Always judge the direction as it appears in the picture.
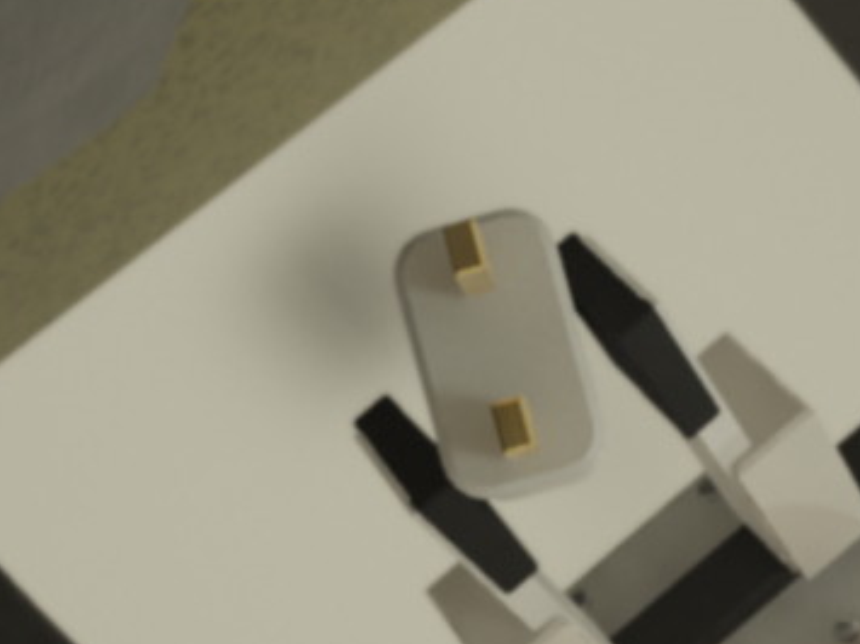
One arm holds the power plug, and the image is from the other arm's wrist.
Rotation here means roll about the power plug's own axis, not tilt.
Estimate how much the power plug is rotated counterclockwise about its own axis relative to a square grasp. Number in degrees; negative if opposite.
-25
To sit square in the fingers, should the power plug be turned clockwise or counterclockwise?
counterclockwise
